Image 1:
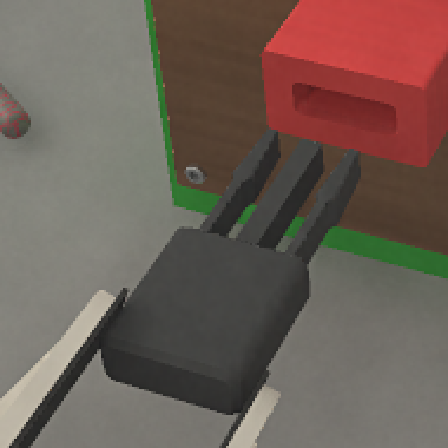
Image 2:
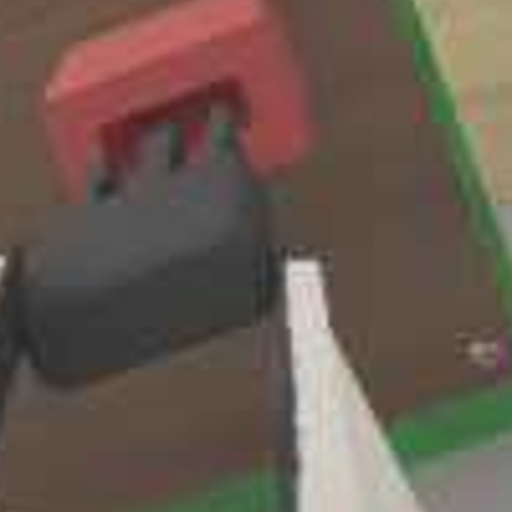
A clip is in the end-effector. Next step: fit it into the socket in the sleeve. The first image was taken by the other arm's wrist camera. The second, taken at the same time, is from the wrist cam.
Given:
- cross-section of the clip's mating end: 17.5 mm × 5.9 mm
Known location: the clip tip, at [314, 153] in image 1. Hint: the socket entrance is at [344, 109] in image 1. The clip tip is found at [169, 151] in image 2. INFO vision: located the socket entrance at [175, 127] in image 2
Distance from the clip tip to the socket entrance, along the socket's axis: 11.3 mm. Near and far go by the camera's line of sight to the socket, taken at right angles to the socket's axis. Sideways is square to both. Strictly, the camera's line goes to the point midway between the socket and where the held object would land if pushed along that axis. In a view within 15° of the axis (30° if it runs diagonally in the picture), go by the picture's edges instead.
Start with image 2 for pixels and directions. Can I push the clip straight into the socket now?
Yes. It's lined up and straight, so guide it straight in.
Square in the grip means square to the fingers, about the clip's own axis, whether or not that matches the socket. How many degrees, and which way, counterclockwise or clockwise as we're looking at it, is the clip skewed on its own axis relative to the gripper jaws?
22 degrees counterclockwise
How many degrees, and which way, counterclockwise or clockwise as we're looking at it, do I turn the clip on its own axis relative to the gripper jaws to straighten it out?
22 degrees clockwise
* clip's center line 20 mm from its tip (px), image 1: [256, 242]
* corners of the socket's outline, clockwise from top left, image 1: [291, 80], [396, 105], [397, 138], [294, 112]
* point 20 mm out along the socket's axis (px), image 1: [290, 192]
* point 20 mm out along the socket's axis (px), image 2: [168, 178]
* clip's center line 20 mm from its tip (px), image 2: [160, 209]
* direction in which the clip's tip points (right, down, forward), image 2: [-0.03, -0.22, 0.98]
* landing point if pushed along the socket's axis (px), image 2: [174, 124]
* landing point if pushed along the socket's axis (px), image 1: [343, 107]
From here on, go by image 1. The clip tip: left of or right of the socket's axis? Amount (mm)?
0.3 mm left
